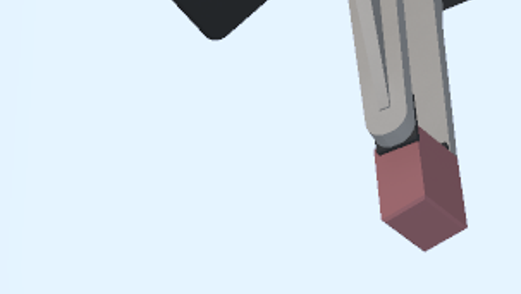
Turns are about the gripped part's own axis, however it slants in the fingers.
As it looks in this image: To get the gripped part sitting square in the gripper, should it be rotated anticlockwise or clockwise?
Clockwise
